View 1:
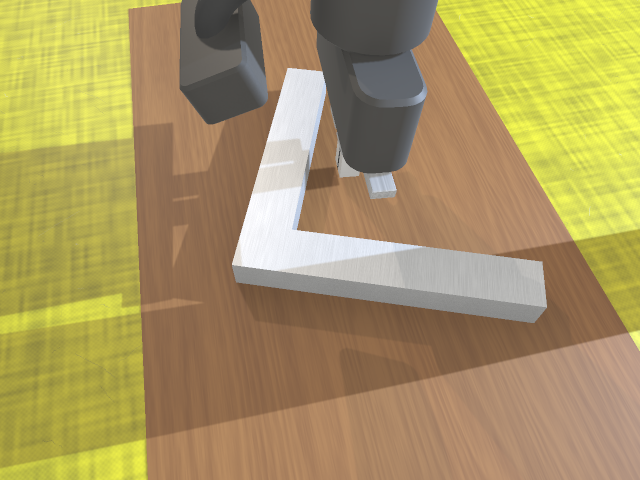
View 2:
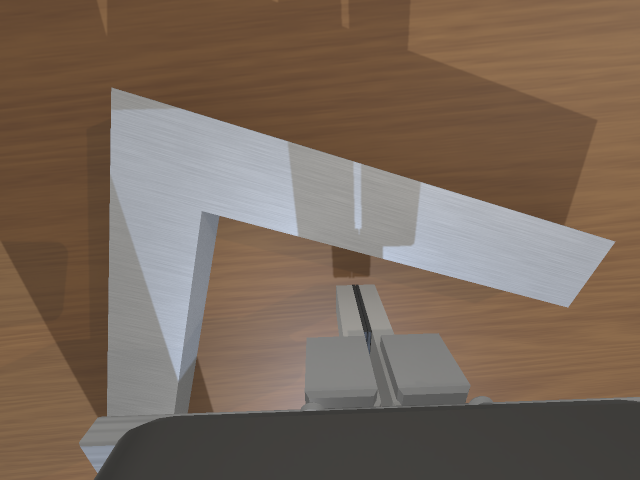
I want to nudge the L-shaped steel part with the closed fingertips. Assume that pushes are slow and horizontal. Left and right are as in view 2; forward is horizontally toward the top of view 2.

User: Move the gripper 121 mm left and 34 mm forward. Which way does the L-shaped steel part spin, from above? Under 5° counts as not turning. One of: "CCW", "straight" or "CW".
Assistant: straight

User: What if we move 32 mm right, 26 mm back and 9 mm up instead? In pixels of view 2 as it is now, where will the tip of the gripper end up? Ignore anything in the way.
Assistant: (430, 360)

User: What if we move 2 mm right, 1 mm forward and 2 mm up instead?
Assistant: (360, 297)

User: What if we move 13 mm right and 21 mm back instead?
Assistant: (381, 337)
